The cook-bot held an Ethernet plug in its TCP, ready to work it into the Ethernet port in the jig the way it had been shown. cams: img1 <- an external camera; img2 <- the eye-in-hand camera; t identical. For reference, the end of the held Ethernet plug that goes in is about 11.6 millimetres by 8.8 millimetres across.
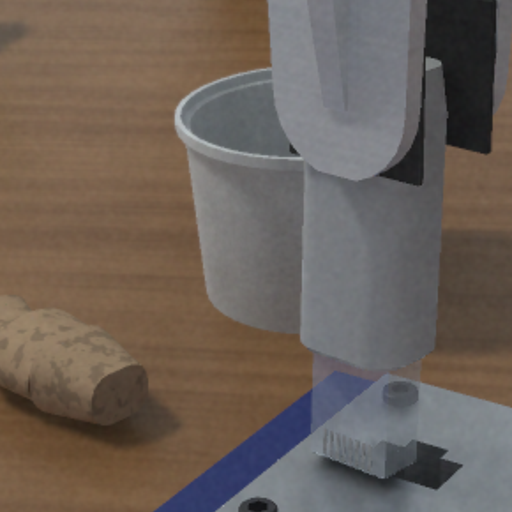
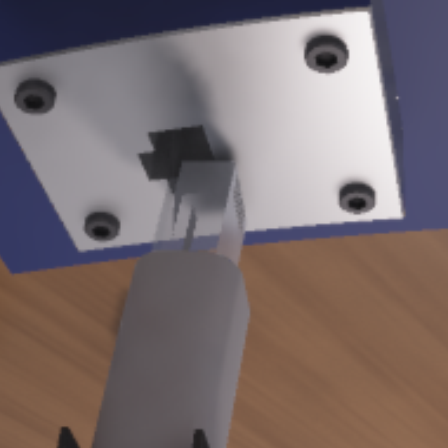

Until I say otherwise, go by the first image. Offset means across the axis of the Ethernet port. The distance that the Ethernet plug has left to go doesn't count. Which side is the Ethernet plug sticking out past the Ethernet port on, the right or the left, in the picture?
left
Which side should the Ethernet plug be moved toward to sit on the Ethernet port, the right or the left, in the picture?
right
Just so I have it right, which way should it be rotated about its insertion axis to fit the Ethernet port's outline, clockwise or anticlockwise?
Anticlockwise
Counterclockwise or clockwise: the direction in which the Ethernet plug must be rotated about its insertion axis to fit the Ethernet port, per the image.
counterclockwise
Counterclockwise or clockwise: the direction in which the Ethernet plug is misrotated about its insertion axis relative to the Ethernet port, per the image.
clockwise
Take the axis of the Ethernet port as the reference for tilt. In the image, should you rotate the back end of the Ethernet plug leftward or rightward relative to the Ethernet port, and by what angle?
Leftward, 3°
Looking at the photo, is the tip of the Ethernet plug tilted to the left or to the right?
To the left.
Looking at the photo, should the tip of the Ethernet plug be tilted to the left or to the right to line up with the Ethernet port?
To the right.
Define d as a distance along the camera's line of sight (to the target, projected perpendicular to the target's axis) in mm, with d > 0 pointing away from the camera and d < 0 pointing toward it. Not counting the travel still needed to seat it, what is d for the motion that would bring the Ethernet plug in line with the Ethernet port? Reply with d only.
-0.6
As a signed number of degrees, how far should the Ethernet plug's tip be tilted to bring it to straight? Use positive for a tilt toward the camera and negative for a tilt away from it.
-5°
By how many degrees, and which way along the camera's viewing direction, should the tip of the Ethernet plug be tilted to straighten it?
5° away from the camera
